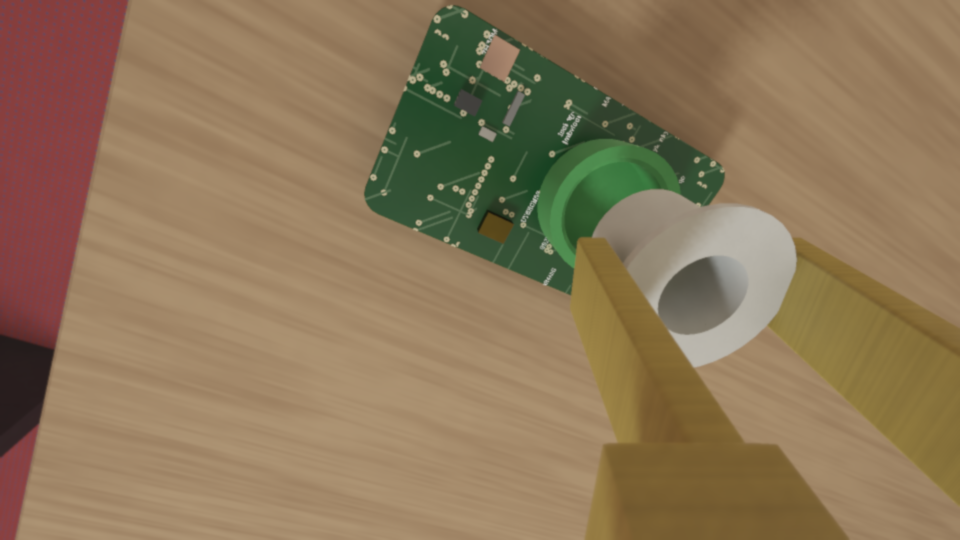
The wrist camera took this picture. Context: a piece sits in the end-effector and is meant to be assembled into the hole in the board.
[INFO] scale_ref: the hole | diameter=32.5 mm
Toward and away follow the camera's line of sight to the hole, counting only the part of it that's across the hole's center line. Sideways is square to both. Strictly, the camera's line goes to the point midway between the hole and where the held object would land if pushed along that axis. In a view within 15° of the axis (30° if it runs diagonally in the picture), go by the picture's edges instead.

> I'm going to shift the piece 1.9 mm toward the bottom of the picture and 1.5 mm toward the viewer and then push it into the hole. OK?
No. That move goes the wrong way. Tilt the piece's back end 4° toward the top of the picture and 3° toward the viewer, pivoting on its leading end. Shift the piece 1.9 mm toward the top of the picture and 1.5 mm toward the viewer. Then push it straight in.
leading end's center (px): [643, 243]
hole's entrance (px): [616, 215]
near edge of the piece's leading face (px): [604, 215]
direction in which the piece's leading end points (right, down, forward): [-0.13, -0.48, 0.87]
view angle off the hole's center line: 30°
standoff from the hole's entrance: 18.4 mm
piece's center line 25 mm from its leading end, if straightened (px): [697, 283]
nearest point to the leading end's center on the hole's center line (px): [644, 235]
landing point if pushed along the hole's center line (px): [615, 222]
